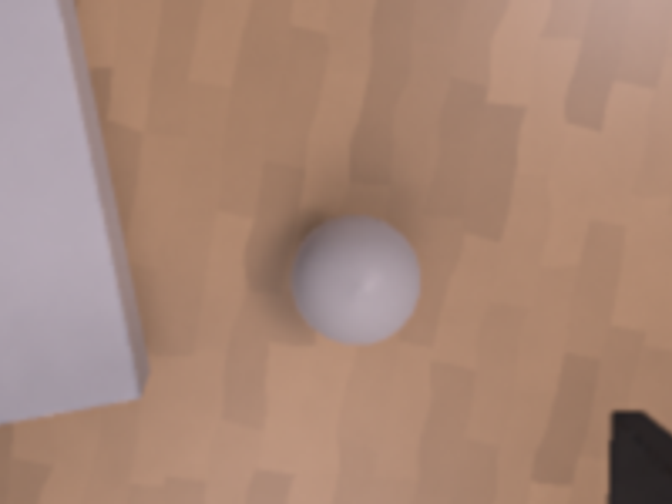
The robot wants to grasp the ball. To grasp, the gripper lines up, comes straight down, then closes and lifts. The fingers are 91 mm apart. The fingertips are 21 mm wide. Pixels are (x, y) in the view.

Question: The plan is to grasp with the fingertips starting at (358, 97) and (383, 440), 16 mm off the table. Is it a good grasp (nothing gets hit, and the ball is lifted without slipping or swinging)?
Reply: Yes
